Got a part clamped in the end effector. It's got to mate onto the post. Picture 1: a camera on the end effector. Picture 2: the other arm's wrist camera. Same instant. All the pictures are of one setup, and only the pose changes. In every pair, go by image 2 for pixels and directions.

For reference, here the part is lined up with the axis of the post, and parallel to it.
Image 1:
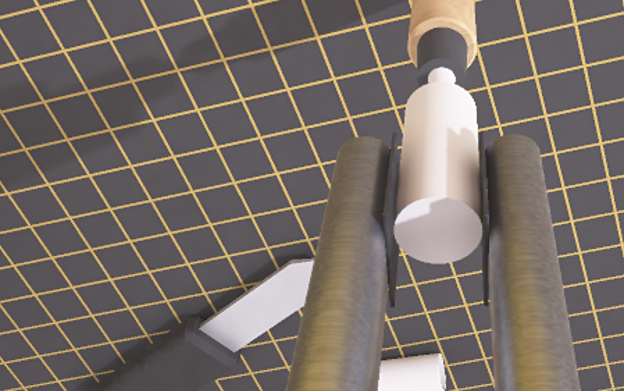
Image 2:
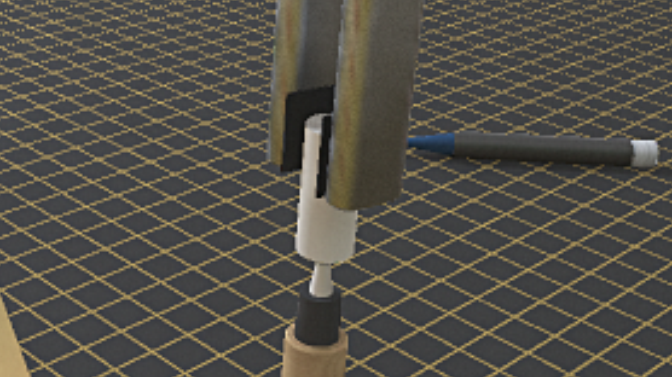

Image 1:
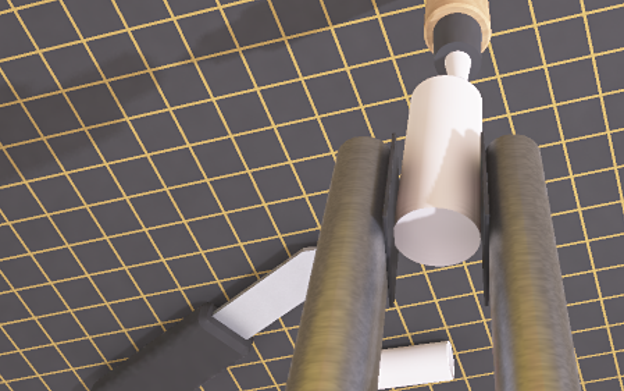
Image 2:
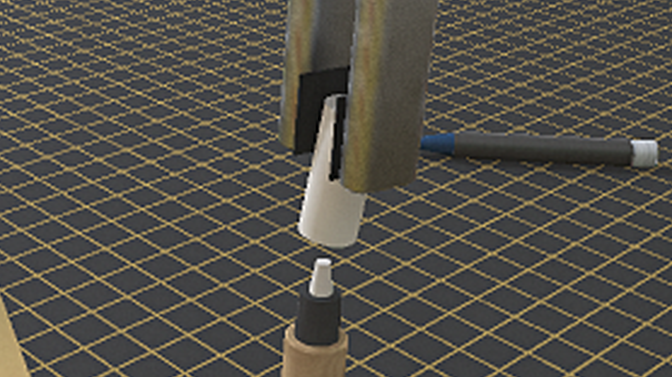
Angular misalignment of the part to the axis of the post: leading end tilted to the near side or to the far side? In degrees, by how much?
2 deg to the near side
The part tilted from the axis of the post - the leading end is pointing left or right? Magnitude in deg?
7 deg left
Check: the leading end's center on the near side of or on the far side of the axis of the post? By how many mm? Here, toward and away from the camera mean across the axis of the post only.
2.5 mm to the near side
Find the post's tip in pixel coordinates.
[323, 261]
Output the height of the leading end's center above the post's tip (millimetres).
8.3

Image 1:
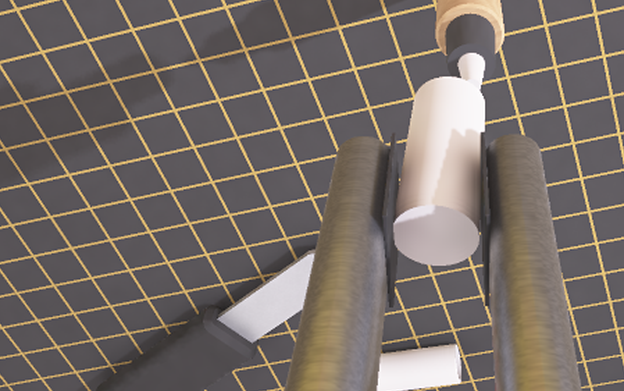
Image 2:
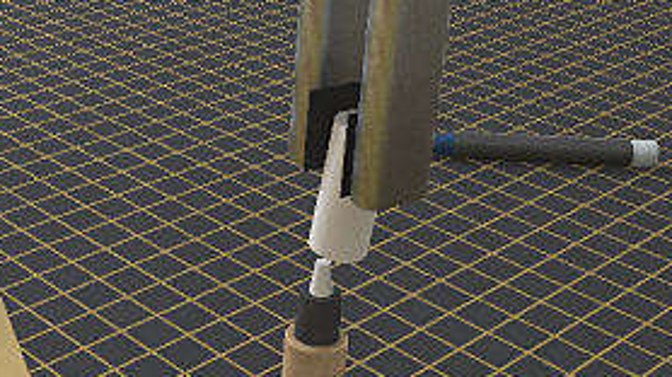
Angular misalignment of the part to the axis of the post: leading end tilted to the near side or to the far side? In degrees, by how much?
0 deg
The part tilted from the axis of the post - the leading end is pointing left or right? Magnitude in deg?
6 deg left
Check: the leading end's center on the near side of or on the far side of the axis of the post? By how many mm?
3.3 mm to the near side
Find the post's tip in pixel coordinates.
[323, 261]
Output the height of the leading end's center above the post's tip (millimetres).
5.5

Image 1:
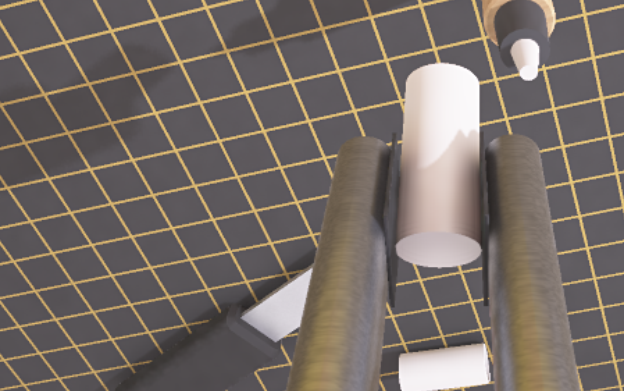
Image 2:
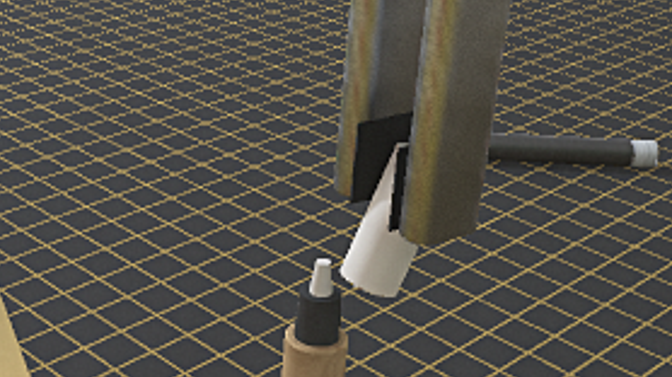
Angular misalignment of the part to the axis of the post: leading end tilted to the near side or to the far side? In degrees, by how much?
13 deg to the near side
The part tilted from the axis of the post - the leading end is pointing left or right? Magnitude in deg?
18 deg left
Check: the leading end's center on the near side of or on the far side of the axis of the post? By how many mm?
11.7 mm to the near side
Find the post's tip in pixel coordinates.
[323, 261]
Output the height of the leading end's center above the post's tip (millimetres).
2.4

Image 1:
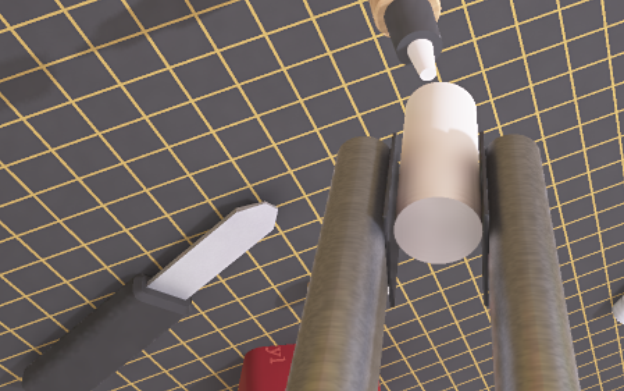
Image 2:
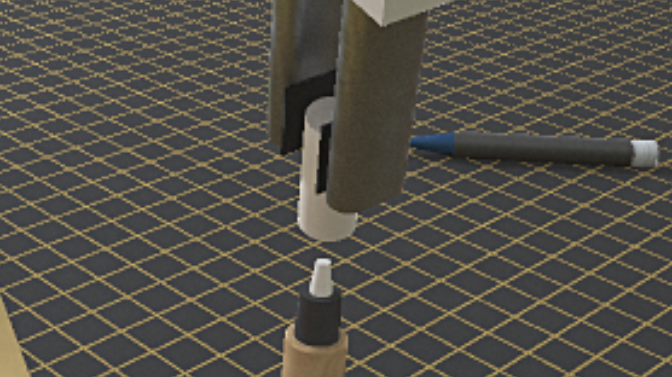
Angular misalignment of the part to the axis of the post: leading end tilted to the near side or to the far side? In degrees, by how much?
17 deg to the far side
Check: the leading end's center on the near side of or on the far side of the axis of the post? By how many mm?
0.1 mm to the far side
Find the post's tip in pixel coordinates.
[323, 261]
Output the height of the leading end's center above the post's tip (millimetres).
10.0

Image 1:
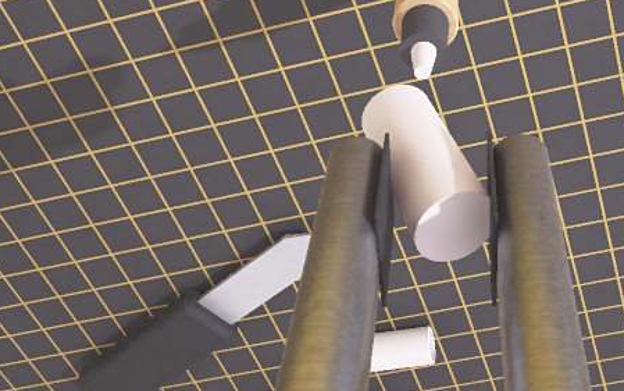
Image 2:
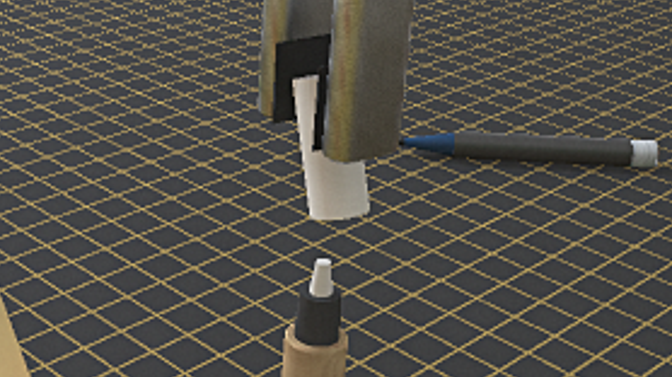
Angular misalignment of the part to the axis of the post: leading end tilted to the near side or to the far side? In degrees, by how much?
17 deg to the near side
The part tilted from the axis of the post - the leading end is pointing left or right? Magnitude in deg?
12 deg right
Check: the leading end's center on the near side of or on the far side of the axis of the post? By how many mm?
3.3 mm to the near side
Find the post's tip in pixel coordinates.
[323, 261]
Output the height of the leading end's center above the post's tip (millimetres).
13.7
